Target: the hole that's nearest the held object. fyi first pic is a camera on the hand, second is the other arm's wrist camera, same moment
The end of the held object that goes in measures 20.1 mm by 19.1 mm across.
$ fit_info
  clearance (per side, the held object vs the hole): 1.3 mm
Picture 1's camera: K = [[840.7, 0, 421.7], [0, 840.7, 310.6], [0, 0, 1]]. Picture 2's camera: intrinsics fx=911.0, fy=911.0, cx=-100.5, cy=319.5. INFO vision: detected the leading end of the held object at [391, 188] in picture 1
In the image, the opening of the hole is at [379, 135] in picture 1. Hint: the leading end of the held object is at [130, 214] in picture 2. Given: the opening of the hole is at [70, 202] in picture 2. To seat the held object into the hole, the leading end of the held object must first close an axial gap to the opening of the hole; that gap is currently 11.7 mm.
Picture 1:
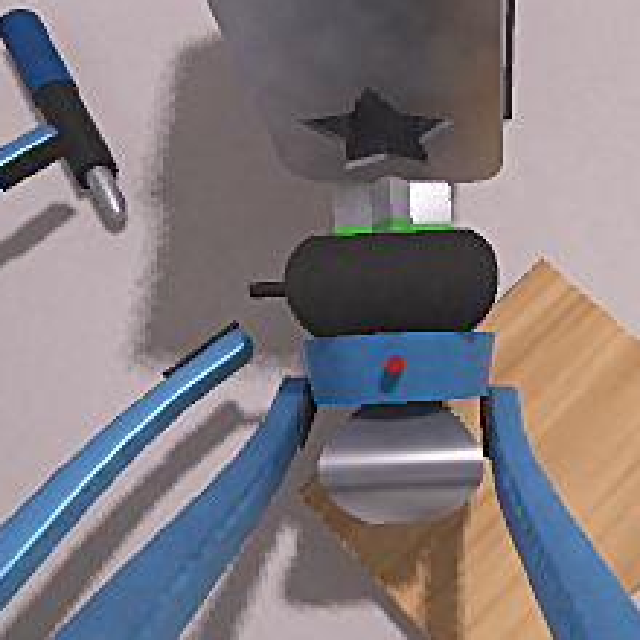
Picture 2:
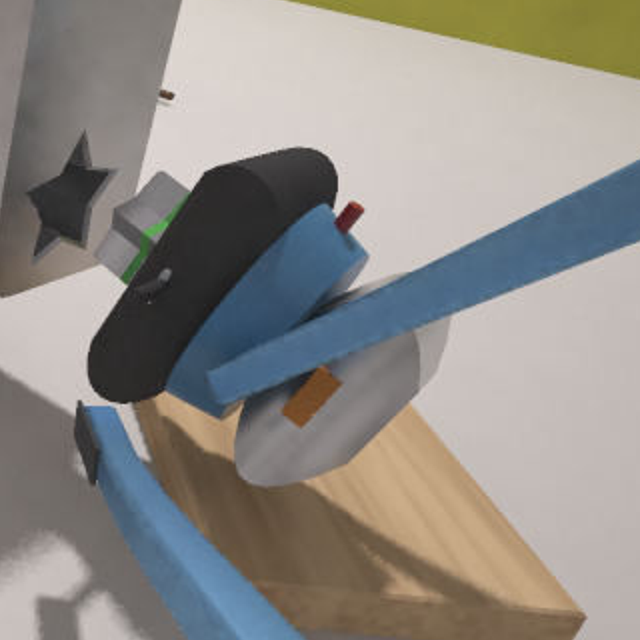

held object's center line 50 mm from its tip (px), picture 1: [404, 475]
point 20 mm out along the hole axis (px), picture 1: [370, 233]
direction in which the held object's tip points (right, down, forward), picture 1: [-0.05, -1.00, 0.07]
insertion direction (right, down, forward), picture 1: [0.06, -0.93, 0.36]
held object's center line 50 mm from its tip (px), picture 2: [357, 392]
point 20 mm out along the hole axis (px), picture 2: [155, 240]
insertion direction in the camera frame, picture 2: [-0.65, -0.42, 0.63]
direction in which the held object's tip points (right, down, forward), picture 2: [-0.65, -0.64, 0.41]
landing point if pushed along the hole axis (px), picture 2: [81, 193]
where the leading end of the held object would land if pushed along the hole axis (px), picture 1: [396, 131]
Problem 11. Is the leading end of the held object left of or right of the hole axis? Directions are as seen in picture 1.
right
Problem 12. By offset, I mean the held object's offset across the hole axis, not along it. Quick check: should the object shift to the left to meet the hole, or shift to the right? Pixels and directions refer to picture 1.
It should shift to the left.
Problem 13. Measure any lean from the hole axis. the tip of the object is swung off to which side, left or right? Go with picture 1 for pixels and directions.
left
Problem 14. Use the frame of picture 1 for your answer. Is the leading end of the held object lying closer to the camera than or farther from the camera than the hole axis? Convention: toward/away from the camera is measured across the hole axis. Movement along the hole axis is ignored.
closer
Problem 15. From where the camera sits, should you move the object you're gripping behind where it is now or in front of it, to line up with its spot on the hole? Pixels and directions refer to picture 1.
Behind
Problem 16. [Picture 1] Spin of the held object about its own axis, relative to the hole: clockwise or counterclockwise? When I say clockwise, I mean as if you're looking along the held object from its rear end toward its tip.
clockwise
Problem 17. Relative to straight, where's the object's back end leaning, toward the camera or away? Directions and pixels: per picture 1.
It's leaning away from the camera.
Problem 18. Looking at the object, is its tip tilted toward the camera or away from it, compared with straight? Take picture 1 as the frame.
toward
